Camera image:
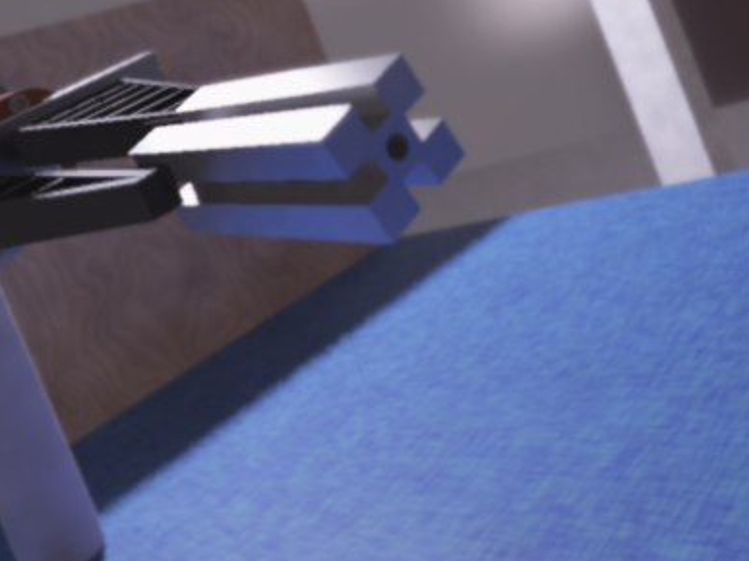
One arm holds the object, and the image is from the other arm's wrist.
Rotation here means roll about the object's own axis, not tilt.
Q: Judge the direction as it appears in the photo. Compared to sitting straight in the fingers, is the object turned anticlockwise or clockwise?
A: anticlockwise
